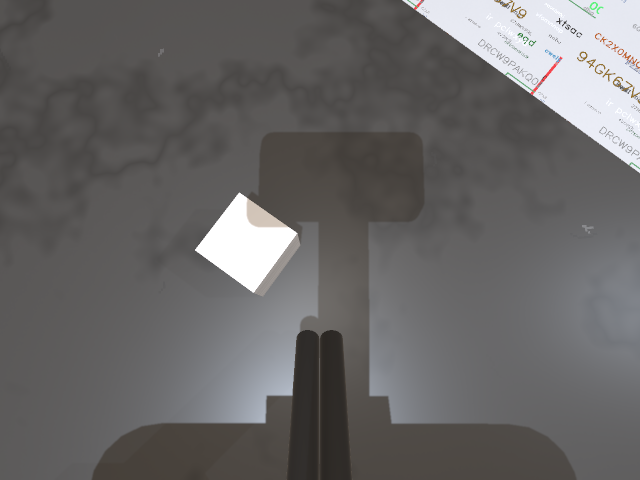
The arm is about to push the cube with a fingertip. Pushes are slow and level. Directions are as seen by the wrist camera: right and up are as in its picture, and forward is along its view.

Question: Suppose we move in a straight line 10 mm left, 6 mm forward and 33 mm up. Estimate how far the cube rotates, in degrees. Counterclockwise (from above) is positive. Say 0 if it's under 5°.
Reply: 36

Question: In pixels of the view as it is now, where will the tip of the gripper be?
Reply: (286, 233)

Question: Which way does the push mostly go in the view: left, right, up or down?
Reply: up

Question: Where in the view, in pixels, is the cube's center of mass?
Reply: (251, 247)

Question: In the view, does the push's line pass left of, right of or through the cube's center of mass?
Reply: Right of it

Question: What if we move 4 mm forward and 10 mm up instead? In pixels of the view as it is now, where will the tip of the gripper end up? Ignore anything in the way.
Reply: (319, 310)

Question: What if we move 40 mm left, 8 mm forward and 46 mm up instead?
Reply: (191, 190)
